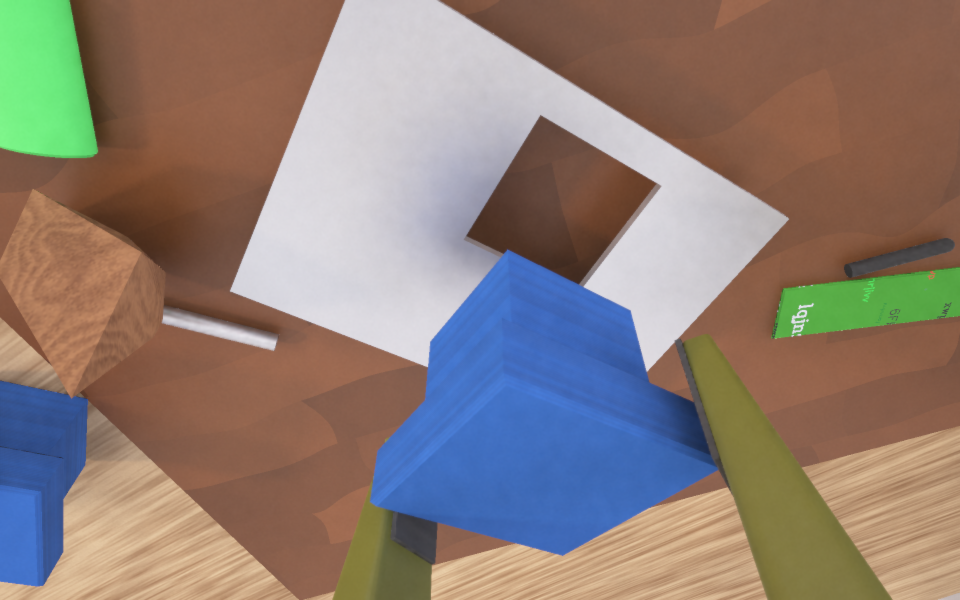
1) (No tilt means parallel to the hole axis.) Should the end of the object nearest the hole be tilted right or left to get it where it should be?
left
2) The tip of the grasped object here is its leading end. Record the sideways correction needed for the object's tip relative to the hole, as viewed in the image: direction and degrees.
Left, 7°
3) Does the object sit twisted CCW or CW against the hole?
It sits twisted 2° CW.
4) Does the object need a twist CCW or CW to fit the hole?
It needs a 2° twist CCW.
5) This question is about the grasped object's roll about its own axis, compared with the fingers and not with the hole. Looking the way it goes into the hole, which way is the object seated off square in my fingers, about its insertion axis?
Counterclockwise
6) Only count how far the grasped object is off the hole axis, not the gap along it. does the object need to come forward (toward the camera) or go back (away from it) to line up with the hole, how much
forward, 12.9 mm
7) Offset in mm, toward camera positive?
-12.9 mm
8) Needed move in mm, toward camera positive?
12.9 mm
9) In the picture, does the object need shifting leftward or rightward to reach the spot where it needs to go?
It needs shifting rightward.
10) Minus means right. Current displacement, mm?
14.6 mm
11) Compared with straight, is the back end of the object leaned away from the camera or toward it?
Away from the camera
